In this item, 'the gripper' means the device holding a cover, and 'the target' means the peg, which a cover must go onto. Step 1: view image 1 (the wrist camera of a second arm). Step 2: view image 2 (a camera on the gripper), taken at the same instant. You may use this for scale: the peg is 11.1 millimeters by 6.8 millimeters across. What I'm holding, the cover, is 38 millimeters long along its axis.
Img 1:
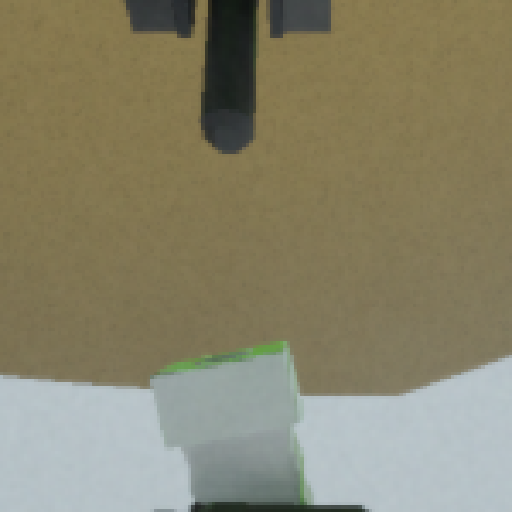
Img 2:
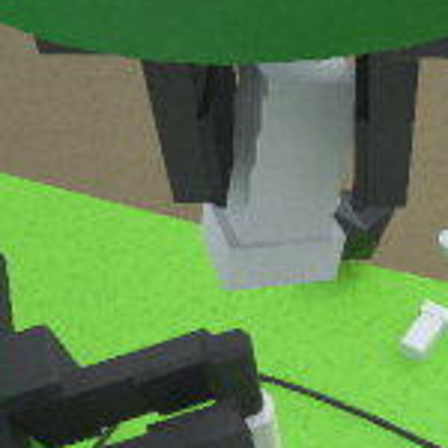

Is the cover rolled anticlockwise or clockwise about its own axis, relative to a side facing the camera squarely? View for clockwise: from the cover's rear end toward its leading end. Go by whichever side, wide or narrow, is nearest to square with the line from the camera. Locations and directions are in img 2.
Anticlockwise
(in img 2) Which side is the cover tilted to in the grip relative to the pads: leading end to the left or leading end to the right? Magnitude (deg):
11 deg left
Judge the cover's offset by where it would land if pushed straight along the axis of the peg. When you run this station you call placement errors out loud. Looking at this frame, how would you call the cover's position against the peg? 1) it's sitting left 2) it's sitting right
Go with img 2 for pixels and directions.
2
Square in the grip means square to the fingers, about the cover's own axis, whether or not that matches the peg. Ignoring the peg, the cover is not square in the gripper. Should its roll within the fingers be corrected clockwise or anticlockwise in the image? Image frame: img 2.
Clockwise
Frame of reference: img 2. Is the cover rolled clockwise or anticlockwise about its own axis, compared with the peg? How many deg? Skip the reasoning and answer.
2 deg anticlockwise
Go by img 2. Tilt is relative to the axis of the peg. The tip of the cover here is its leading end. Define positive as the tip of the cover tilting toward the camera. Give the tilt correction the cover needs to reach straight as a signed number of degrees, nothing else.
-15
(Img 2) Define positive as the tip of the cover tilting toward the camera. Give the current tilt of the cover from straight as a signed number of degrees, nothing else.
15
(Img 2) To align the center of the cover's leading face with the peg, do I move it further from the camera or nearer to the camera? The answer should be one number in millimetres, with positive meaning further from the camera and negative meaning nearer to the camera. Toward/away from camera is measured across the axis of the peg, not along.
-1
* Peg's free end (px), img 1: (227, 141)
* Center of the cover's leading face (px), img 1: (223, 357)
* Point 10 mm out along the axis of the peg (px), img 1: (224, 212)
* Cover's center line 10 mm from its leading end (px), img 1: (240, 431)
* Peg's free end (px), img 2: (224, 341)
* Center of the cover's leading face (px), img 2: (266, 256)
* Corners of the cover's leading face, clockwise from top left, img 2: (198, 233), (304, 224), (337, 280), (224, 292)
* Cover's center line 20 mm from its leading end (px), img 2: (284, 162)
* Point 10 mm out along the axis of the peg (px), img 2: (218, 317)
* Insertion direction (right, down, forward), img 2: [-0.01, 0.67, 0.74]
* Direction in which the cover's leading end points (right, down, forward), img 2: [-0.21, 0.85, 0.48]
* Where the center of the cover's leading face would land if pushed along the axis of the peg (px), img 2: (276, 329)
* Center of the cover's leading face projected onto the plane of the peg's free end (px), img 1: (229, 175)
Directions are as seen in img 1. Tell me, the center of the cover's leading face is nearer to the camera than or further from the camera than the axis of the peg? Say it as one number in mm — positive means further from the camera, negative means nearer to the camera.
11
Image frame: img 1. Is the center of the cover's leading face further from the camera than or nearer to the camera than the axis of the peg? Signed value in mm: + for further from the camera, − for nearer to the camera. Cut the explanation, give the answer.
11
